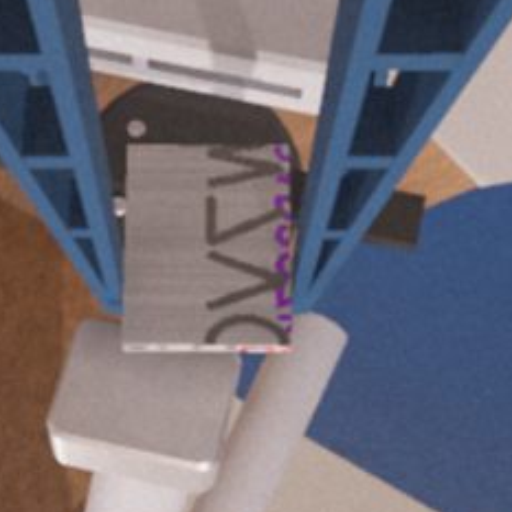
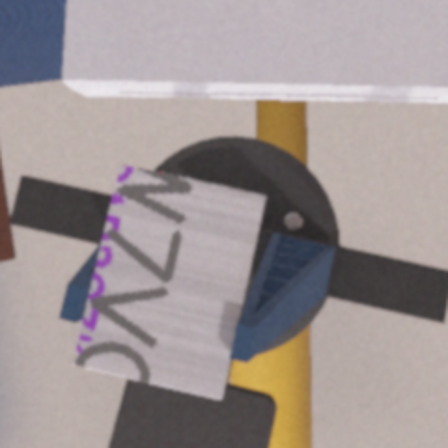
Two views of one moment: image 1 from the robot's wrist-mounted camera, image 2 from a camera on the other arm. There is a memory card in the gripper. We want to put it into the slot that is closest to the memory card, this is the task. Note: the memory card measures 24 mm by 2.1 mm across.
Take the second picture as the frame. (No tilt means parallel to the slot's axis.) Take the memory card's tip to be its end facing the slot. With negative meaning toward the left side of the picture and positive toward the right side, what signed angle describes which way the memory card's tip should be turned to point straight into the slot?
-11°

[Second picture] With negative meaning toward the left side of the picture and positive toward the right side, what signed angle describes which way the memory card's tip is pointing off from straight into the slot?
+11°

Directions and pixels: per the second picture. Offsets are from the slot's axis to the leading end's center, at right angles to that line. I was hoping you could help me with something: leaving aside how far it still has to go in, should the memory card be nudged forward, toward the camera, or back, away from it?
forward

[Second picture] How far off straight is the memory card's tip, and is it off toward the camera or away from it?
3°, toward the camera

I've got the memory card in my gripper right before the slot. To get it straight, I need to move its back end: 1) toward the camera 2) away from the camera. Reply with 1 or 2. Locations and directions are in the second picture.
1

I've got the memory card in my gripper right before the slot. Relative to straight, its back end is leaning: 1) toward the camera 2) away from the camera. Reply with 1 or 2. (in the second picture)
2
